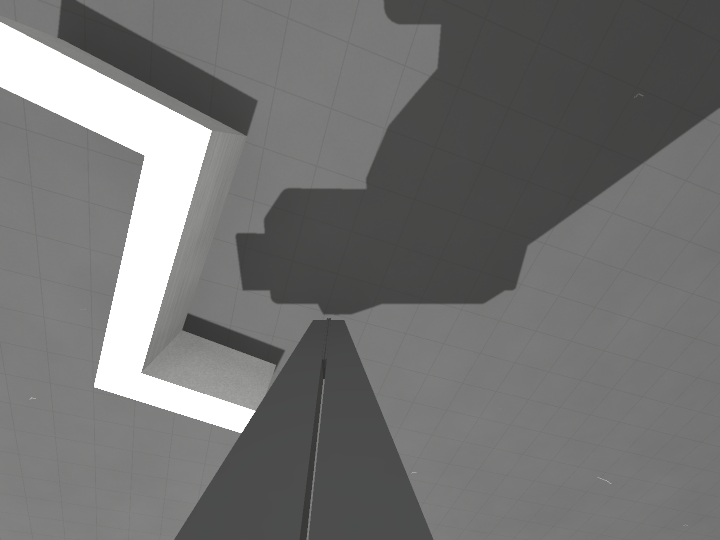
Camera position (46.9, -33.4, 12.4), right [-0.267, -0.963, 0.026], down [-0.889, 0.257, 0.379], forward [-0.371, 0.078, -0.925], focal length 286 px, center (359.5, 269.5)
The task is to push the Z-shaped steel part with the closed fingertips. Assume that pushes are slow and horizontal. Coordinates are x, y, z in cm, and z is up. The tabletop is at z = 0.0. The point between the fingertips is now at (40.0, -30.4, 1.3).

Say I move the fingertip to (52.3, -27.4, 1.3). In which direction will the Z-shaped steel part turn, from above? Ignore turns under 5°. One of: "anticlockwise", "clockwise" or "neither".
anticlockwise
